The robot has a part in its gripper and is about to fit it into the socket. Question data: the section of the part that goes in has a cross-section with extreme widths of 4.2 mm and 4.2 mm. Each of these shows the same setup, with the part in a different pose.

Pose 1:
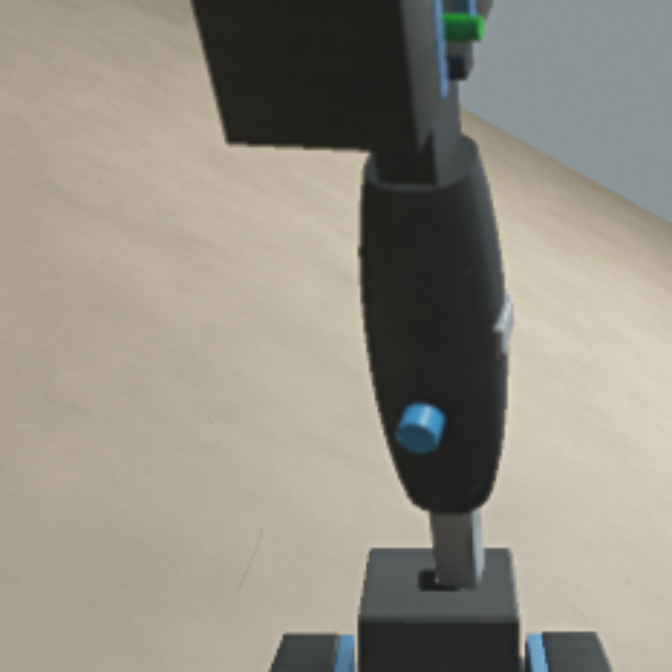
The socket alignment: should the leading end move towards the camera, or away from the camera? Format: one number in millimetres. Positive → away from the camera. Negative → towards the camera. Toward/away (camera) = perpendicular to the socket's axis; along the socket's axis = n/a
+3.9
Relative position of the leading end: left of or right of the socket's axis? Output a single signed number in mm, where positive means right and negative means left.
+2.1
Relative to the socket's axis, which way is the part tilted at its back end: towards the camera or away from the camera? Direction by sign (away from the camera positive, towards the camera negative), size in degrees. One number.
-24
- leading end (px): (460, 572)

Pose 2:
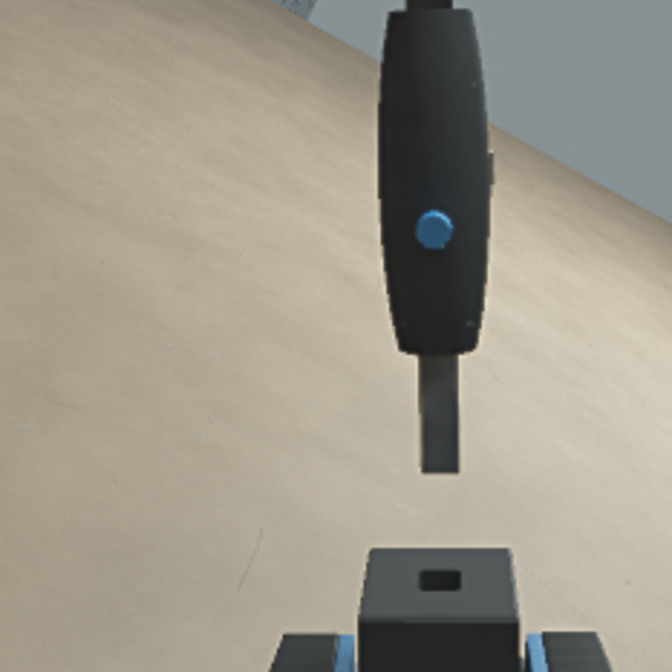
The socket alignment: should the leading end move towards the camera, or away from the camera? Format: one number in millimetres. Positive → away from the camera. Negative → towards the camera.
-5.5
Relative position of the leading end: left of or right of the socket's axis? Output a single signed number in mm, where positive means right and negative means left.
+0.2
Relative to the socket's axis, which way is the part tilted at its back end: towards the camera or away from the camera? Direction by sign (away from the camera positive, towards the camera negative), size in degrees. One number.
+3
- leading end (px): (440, 468)
